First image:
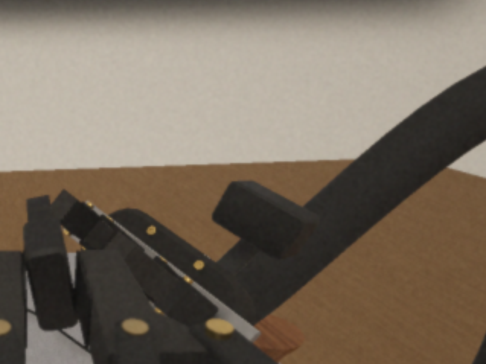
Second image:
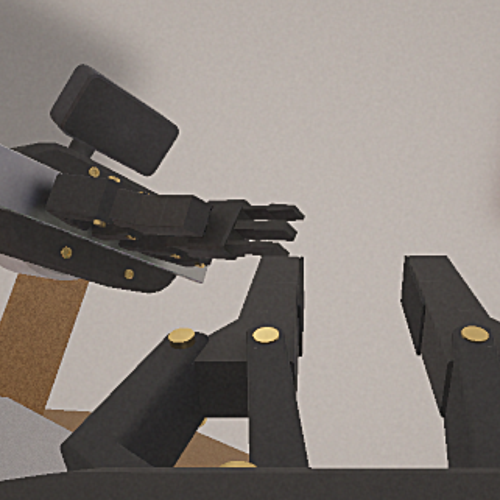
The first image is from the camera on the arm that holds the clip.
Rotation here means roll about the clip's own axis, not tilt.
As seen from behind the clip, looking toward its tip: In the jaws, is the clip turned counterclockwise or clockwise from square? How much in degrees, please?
Counterclockwise, 12°
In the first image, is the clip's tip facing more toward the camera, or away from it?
Away
